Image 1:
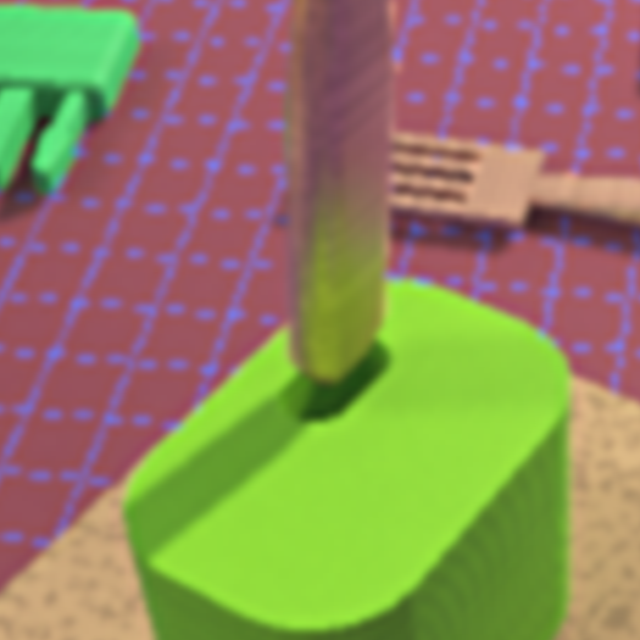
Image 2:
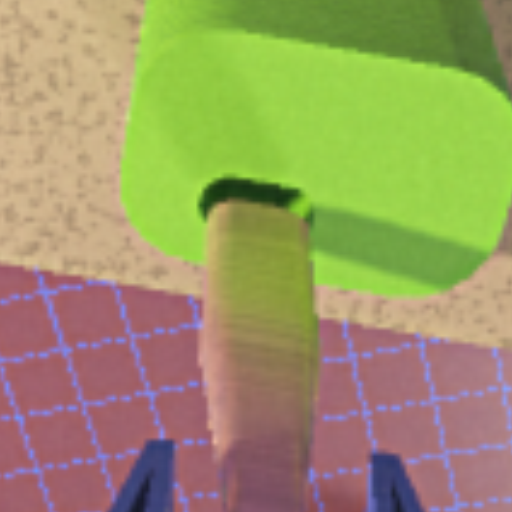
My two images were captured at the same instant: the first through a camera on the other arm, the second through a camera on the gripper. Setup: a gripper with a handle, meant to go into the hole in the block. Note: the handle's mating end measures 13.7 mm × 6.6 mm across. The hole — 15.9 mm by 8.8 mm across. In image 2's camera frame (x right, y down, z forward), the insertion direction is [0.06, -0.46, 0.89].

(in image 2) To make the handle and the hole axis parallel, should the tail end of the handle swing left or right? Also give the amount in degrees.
0°

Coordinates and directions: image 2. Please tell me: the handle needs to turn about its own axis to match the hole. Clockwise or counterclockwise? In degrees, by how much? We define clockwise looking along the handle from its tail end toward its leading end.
0°

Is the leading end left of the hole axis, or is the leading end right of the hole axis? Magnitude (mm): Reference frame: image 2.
0 mm

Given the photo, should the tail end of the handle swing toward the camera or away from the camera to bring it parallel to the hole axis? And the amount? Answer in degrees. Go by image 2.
away, 7°

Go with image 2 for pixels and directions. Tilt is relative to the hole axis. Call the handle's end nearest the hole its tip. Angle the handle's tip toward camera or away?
toward
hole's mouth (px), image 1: (335, 377)
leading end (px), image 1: (336, 361)
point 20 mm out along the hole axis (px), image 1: (318, 242)
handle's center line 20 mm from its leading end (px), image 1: (338, 228)
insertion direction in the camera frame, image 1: [-0.01, 0.68, 0.73]
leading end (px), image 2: (257, 217)
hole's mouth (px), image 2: (256, 209)
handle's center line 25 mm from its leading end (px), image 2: (259, 300)
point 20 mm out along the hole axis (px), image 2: (257, 289)
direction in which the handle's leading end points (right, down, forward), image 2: [0.06, -0.35, 0.93]
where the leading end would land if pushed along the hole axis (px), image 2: (257, 206)
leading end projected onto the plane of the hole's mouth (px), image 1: (338, 379)

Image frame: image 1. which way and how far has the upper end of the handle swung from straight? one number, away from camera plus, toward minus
-3°

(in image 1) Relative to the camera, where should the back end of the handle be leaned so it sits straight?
Away from the camera

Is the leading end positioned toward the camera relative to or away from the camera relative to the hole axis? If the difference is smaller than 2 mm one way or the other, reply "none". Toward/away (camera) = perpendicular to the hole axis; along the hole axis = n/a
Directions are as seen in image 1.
none
